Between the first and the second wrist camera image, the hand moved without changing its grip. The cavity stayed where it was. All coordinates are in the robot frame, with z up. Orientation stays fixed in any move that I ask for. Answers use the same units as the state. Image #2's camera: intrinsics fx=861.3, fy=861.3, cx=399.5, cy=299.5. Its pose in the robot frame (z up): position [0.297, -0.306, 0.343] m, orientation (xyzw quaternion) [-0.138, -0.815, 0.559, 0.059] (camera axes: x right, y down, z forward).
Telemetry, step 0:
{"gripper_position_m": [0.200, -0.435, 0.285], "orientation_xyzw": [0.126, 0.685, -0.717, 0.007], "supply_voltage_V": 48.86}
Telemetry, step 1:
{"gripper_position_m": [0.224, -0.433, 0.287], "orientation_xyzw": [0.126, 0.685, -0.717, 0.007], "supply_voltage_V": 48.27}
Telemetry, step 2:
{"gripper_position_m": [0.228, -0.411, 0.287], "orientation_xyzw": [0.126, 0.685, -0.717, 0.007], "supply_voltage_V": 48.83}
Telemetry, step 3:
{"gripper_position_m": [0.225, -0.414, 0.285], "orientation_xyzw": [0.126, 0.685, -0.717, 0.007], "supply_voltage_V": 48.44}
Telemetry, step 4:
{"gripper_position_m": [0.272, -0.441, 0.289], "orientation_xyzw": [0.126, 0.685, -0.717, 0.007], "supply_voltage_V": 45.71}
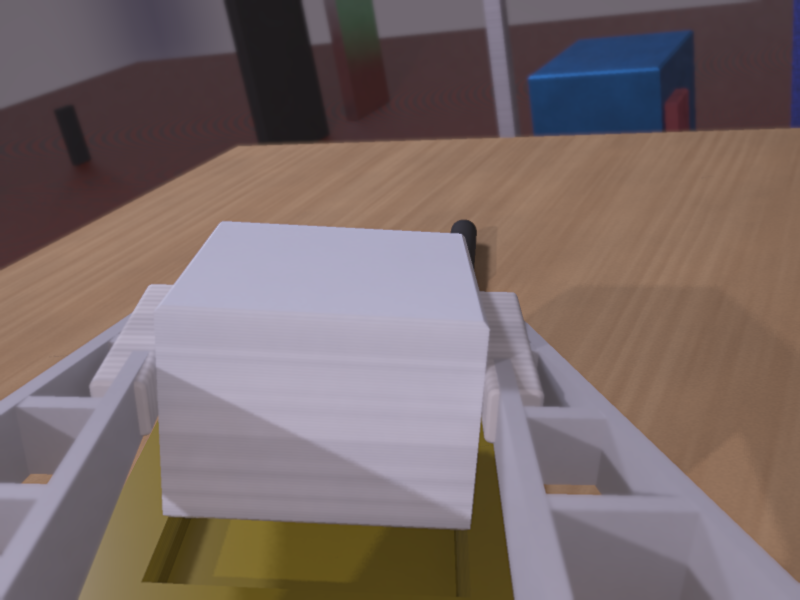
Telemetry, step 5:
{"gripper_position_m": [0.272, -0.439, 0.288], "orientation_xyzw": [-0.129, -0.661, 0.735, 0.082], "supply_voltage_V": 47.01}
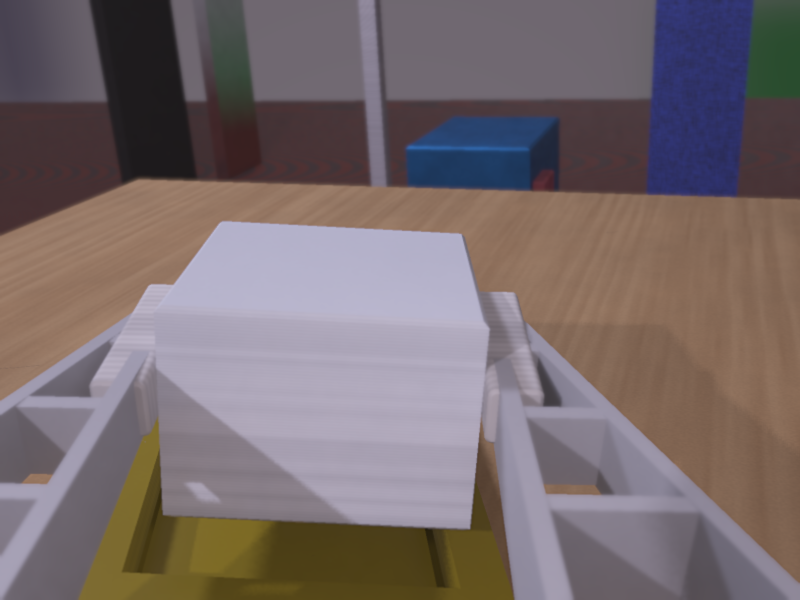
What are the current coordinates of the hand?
[0.272, -0.439, 0.288]
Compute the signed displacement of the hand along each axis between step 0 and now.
[0.072, -0.004, 0.003]
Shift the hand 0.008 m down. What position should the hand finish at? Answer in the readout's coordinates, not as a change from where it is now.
[0.272, -0.439, 0.280]
